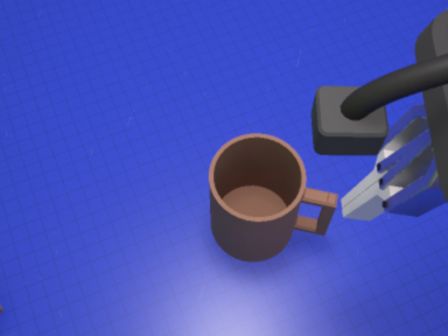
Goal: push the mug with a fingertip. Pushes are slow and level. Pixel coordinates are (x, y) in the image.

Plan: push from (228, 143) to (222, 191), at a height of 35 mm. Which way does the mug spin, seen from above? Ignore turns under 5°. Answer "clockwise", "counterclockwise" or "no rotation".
counterclockwise

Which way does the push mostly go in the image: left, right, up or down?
down
